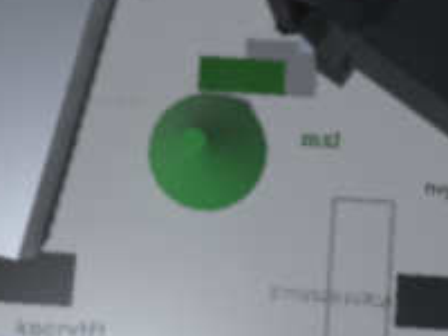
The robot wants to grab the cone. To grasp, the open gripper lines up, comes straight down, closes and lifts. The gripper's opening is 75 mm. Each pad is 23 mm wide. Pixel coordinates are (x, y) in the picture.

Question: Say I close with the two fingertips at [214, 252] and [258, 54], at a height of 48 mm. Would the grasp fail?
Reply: Yes.
